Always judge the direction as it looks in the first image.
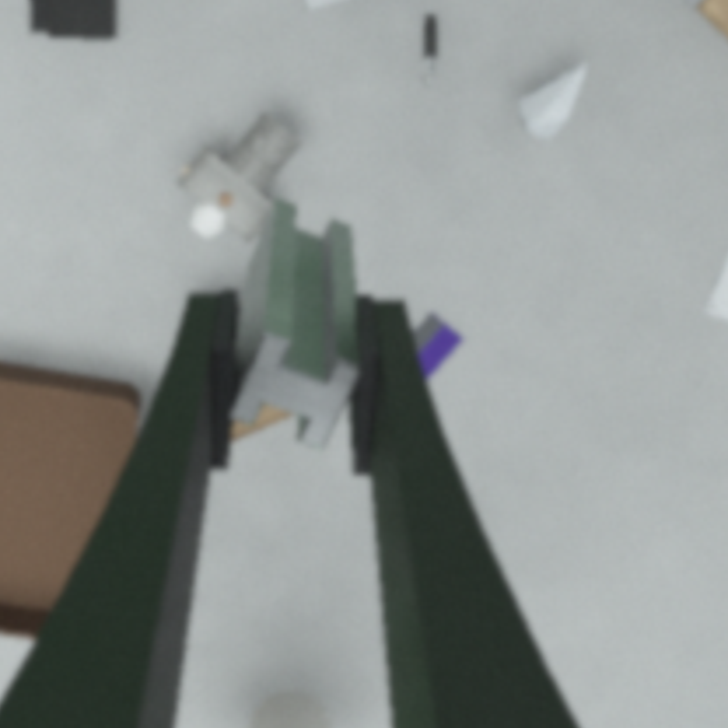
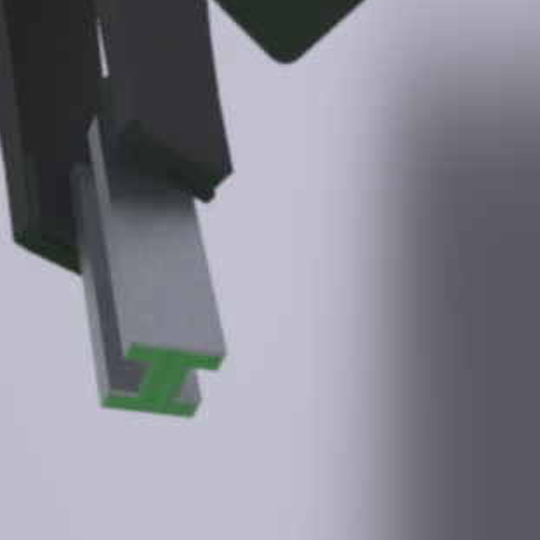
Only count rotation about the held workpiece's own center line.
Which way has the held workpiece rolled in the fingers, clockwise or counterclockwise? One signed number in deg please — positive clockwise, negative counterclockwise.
20
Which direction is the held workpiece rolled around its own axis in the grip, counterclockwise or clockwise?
clockwise
